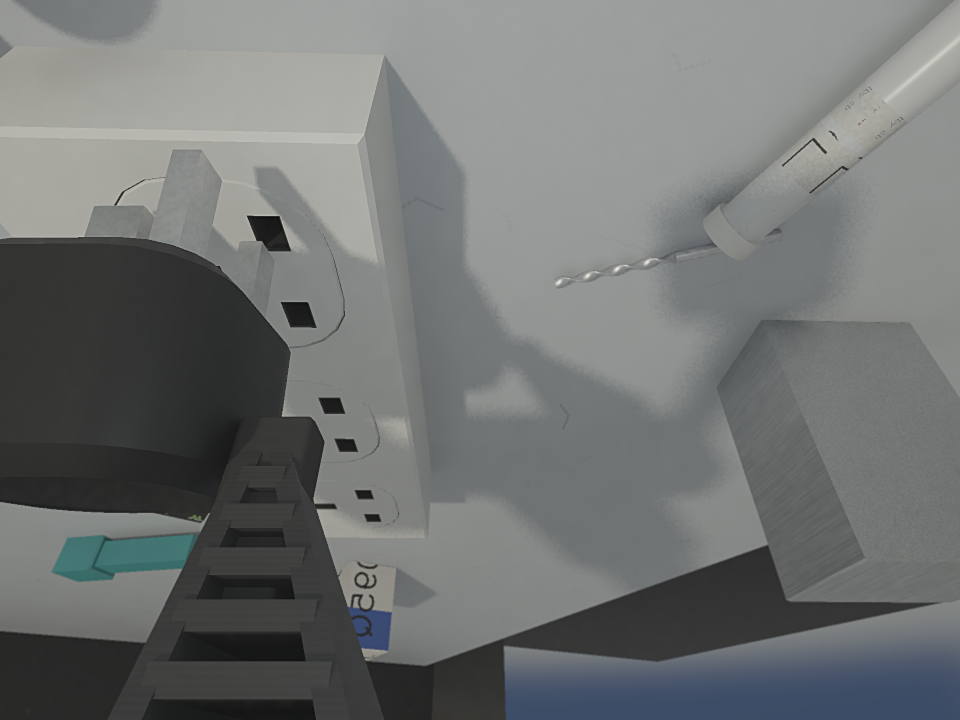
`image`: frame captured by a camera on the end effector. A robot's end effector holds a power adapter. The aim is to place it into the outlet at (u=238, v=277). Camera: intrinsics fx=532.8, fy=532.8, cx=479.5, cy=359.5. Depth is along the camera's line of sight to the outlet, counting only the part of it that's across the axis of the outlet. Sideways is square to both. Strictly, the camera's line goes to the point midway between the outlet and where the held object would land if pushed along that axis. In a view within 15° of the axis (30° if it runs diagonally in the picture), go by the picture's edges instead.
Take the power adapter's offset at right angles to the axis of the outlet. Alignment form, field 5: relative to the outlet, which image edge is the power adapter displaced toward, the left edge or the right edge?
Left edge

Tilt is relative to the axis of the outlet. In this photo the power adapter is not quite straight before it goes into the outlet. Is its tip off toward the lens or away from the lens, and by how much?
Toward the lens, 13°

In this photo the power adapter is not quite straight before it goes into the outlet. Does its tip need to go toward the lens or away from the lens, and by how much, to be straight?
Away from the lens, 13°

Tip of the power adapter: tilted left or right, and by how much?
Left by 10°

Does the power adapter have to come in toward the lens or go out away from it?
out

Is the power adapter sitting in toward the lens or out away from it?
in

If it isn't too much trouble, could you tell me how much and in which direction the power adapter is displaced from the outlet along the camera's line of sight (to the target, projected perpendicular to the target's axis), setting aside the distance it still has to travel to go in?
15.4 mm toward the camera
